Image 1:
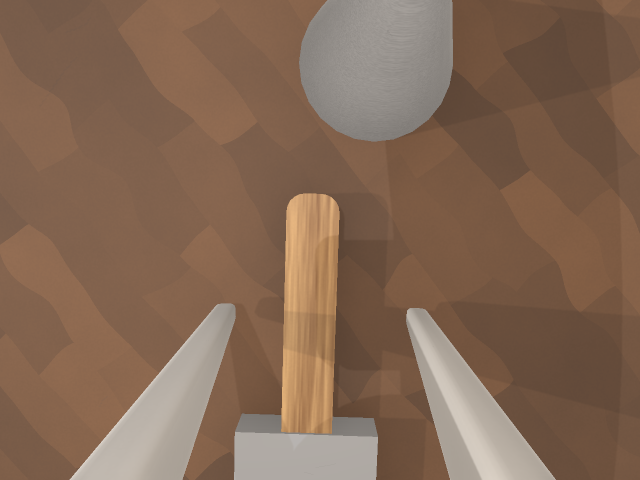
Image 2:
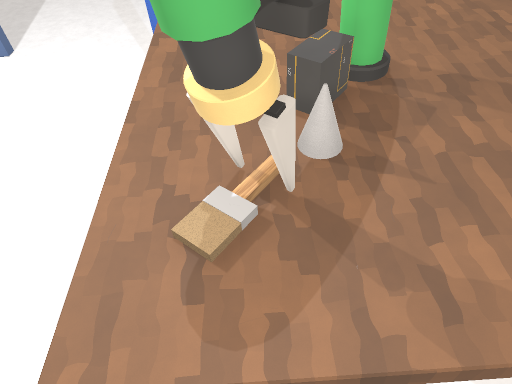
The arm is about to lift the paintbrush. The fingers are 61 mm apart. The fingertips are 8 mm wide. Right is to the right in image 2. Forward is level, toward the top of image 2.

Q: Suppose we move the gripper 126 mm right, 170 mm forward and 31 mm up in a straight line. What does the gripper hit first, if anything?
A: The solid steel cone
